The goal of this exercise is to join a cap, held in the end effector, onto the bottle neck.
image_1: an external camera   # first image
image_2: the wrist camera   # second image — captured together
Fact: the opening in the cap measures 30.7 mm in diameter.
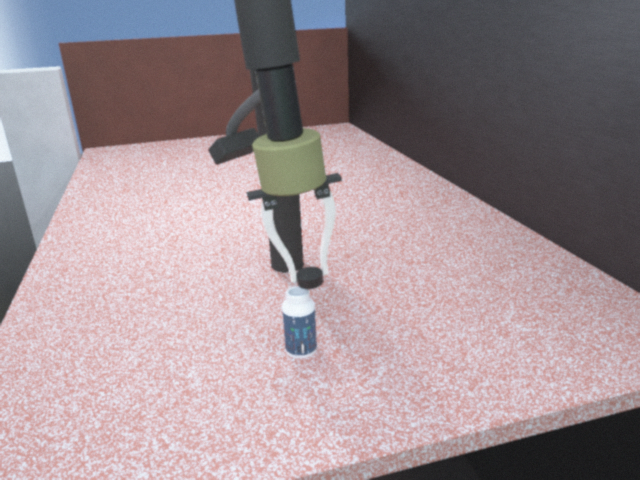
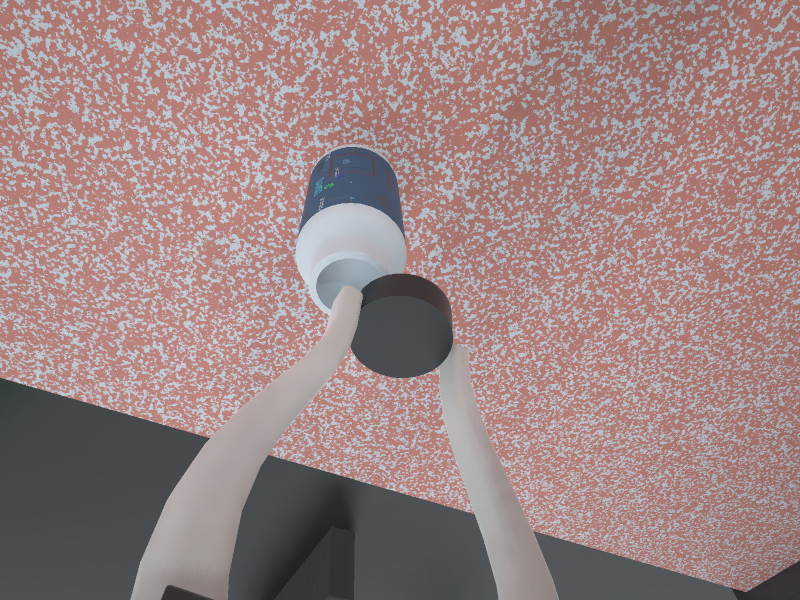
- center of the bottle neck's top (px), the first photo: (297, 291)
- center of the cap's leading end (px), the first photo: (310, 282)
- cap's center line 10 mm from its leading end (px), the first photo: (309, 275)
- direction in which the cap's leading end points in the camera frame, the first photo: [0.12, 0.88, 0.46]
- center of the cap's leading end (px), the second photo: (402, 315)
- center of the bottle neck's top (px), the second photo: (350, 287)
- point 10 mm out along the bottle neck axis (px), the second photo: (349, 304)
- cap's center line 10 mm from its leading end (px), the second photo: (400, 332)
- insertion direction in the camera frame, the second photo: [-0.06, -0.58, 0.82]
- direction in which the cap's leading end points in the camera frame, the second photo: [0.05, -0.56, 0.82]
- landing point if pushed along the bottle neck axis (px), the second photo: (400, 300)
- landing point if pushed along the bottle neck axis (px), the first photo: (310, 288)

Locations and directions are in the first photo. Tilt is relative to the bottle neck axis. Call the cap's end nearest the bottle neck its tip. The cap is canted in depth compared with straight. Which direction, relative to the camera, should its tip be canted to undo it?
Toward the camera

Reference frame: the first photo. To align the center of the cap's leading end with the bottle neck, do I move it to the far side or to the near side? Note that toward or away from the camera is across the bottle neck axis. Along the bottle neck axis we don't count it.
near side

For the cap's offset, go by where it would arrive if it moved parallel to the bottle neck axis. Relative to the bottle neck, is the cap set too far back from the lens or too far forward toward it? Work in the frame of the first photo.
Too far back from the lens, 7.1 mm.

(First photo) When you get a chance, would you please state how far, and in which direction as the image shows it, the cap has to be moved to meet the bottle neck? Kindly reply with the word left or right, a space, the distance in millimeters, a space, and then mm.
left 17.2 mm

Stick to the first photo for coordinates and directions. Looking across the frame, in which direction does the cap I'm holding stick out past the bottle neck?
To the right.

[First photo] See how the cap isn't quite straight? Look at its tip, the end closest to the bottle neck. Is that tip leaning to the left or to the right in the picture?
Right

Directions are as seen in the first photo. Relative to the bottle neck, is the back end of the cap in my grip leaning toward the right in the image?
No
